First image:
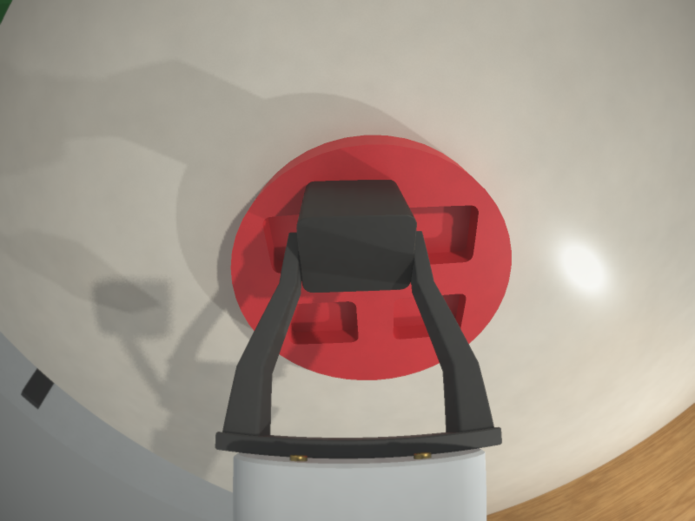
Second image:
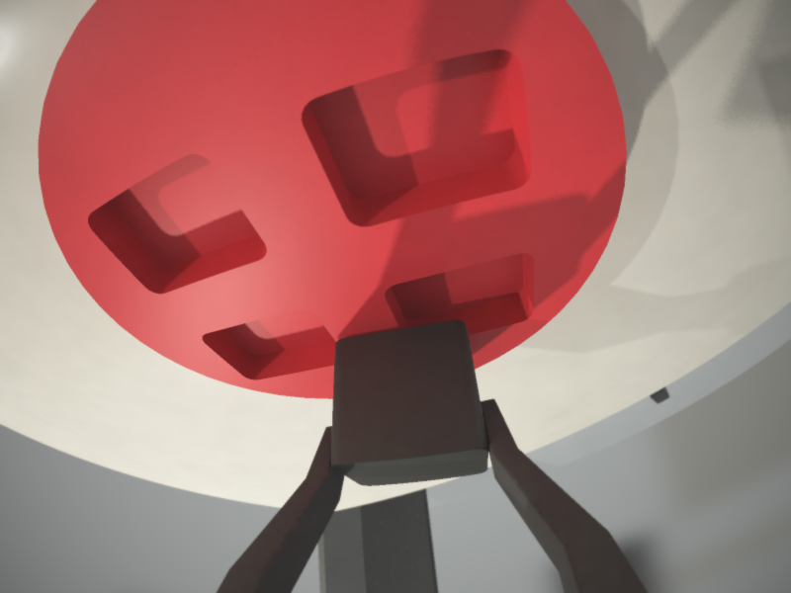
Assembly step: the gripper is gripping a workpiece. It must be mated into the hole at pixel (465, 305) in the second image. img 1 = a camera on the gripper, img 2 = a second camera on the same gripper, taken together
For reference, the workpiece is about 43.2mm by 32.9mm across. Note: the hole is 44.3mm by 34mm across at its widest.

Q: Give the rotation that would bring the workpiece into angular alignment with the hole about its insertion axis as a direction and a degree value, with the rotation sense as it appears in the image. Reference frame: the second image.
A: anticlockwise 3 deg
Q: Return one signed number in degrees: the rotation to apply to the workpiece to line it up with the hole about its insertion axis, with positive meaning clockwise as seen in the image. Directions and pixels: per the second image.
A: -3
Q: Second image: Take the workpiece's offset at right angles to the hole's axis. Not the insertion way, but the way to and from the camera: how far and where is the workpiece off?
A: 19 mm too far from the camera
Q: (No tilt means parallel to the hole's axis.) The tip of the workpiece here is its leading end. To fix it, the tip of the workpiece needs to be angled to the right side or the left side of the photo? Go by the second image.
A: It needs to be angled to the left side.
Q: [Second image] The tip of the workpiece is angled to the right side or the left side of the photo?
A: It is angled to the right side.
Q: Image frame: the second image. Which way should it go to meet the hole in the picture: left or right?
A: Right
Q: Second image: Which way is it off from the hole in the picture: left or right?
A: Left
